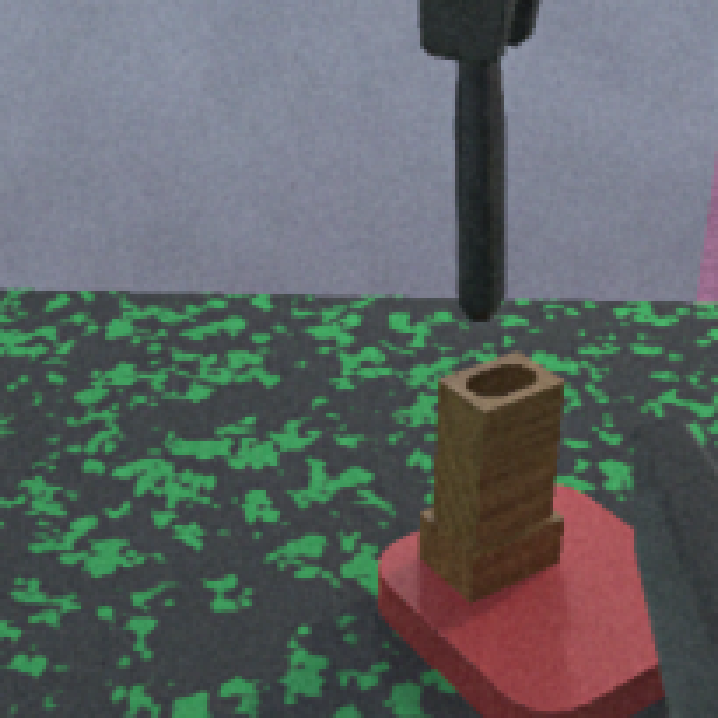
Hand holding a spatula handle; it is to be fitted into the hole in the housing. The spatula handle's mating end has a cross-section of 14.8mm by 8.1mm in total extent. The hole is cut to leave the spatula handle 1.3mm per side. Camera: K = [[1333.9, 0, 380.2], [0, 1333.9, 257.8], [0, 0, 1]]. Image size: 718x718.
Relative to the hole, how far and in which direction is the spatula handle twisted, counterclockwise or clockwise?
It's twisted 31° counterclockwise.

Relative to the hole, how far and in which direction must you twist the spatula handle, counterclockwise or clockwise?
Twist it 31° clockwise.

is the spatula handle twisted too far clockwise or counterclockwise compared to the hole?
counterclockwise

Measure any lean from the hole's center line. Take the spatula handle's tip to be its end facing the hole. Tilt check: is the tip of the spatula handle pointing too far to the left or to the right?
right

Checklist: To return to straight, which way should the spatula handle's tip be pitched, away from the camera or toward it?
The tip should be pitched 5° away from the camera.

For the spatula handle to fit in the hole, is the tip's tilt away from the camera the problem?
No

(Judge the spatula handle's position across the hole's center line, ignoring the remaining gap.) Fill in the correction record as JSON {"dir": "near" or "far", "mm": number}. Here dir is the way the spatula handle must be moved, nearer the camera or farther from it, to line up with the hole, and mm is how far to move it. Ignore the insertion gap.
{"dir": "near", "mm": 3.3}

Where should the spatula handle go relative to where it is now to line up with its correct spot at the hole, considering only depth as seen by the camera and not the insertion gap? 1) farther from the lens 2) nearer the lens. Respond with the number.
2

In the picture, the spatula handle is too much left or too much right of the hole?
Too much left

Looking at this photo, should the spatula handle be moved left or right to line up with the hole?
It should be moved right.

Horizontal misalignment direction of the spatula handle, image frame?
left
